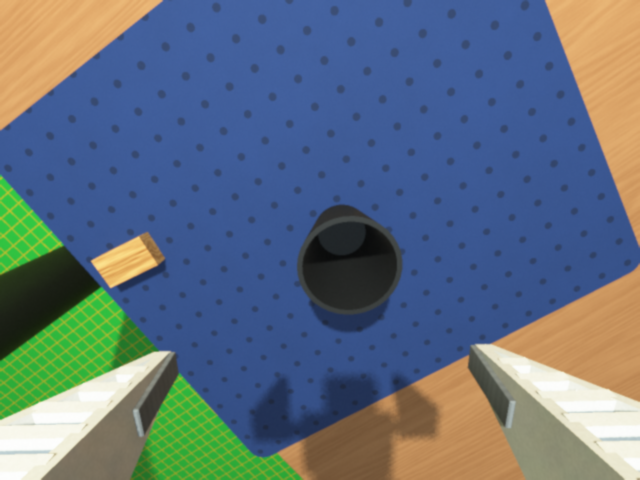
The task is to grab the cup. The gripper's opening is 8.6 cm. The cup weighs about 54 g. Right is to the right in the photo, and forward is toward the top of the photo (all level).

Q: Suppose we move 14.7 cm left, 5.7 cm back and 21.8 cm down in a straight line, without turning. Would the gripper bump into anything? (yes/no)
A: yes
